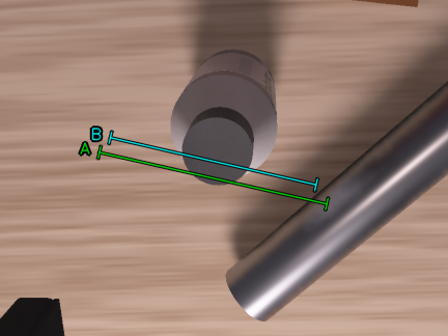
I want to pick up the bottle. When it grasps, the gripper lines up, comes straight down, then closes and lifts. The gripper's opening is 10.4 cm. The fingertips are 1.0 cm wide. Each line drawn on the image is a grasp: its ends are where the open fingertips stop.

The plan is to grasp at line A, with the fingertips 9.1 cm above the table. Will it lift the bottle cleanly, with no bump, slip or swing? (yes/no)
no
